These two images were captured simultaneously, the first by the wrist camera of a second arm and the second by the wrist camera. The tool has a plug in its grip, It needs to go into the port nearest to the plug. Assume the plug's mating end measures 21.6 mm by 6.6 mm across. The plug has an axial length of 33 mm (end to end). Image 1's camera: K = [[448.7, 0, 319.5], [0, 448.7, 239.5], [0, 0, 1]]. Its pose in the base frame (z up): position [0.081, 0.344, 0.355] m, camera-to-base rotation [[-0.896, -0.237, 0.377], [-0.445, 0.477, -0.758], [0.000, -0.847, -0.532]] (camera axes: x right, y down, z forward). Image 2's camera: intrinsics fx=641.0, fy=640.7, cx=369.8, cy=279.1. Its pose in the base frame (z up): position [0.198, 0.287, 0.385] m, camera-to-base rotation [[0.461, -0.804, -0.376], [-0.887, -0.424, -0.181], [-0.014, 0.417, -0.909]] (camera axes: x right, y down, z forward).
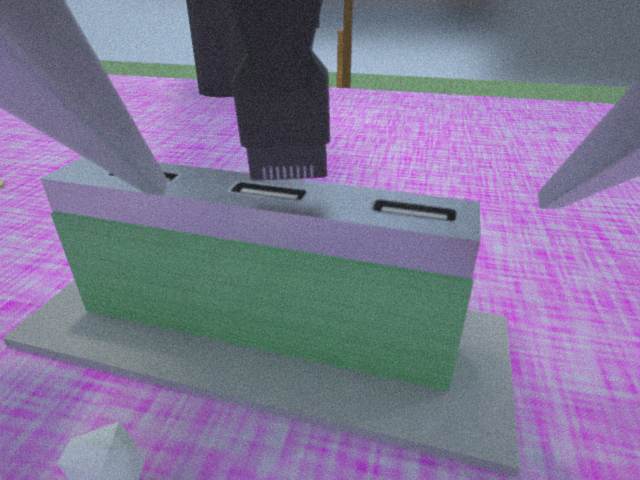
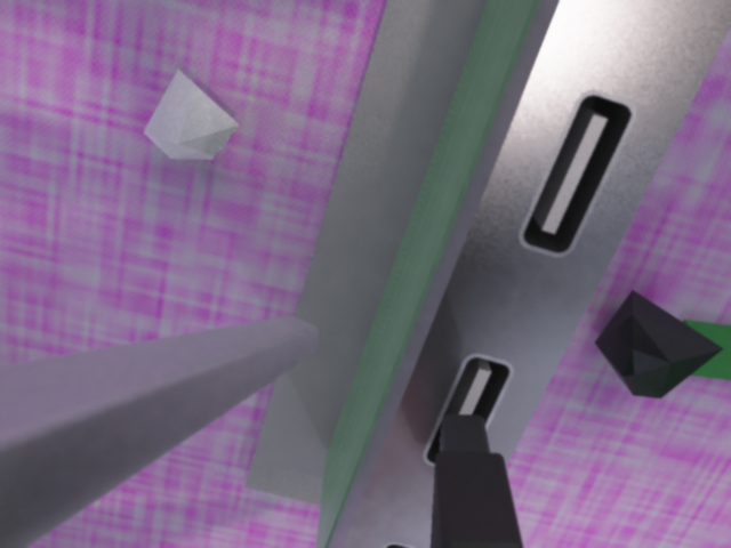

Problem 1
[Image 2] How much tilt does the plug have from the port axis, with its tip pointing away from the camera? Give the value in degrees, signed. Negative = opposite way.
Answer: 3
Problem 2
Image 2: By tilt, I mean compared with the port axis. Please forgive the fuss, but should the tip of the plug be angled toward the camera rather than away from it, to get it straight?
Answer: Yes
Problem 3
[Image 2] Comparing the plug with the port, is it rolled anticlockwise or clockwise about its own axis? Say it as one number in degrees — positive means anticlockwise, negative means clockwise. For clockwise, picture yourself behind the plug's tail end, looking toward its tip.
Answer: 17
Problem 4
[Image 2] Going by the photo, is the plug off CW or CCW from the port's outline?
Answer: It's off 17° CCW.
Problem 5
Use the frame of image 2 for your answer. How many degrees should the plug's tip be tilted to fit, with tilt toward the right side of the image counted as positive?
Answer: -2°
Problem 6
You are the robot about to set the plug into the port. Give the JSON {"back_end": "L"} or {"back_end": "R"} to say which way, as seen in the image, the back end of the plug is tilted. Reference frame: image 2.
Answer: {"back_end": "L"}
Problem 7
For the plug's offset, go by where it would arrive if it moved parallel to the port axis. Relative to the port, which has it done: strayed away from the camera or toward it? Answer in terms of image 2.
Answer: away
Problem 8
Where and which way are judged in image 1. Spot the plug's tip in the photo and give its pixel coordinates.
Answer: (289, 174)
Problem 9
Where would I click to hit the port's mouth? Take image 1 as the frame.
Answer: (268, 191)
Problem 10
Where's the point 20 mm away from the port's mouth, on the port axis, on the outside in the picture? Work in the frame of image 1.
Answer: (263, 123)
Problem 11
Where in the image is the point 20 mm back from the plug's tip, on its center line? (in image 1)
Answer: (283, 103)
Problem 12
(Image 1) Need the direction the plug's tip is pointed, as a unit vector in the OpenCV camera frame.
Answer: [0.04, 0.82, 0.56]
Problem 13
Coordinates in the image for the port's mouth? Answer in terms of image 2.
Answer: (466, 415)
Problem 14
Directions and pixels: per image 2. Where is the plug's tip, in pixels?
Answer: (459, 469)
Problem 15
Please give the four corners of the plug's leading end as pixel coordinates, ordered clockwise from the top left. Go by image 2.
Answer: (441, 412), (485, 414), (475, 522), (435, 521)
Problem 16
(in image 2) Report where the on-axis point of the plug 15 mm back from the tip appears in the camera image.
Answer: (467, 540)
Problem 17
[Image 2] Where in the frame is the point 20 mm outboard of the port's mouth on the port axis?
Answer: (484, 504)
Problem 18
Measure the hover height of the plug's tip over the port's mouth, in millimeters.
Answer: 5.9 mm
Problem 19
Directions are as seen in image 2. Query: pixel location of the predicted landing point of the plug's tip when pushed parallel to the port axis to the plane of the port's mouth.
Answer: (455, 445)
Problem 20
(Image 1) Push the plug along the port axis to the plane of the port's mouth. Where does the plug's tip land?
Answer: (289, 193)
